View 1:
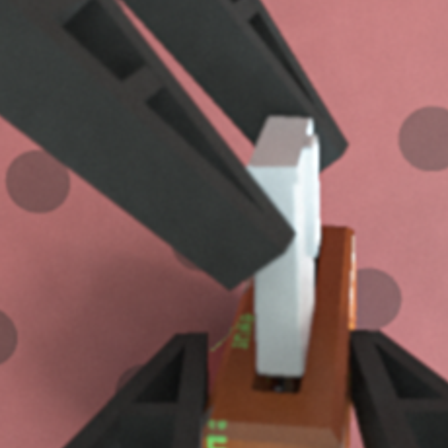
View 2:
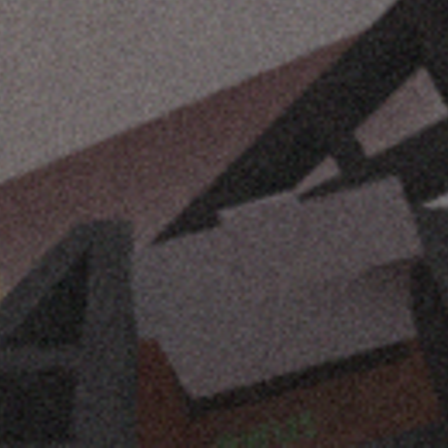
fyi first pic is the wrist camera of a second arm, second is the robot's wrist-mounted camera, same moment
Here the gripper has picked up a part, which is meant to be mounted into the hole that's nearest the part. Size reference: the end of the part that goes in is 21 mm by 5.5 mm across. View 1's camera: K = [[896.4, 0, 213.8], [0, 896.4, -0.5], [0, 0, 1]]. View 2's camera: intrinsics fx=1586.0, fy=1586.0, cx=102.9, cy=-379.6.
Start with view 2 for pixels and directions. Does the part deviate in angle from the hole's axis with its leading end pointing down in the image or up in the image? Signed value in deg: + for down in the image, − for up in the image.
0
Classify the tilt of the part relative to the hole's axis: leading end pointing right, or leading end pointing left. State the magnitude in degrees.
0°
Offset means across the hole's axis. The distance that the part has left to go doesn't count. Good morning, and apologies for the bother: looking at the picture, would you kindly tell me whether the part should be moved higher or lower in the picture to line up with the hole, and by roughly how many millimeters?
Lower, by 1 mm
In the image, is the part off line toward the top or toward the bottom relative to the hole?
Toward the top
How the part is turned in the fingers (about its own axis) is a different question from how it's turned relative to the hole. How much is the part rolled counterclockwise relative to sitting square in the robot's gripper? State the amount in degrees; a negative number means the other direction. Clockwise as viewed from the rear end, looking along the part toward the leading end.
11
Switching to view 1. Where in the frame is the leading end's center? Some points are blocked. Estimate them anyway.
[288, 333]
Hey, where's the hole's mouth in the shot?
[284, 347]
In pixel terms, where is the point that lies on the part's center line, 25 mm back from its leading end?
[282, 148]
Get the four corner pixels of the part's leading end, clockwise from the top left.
[275, 296], [314, 298], [302, 377], [257, 375]
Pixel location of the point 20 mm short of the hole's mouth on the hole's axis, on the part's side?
[279, 202]
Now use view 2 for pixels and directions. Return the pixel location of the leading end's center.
[295, 336]
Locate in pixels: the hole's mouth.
[288, 354]
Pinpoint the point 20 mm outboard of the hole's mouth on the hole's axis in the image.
[271, 296]
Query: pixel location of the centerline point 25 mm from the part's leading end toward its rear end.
[271, 257]
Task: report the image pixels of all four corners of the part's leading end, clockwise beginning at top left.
[176, 337], [398, 273], [418, 335], [191, 401]
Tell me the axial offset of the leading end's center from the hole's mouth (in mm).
3 mm
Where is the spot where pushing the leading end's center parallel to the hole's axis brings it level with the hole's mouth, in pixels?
[297, 343]
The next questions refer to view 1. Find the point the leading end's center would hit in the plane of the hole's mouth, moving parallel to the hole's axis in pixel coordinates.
[288, 351]
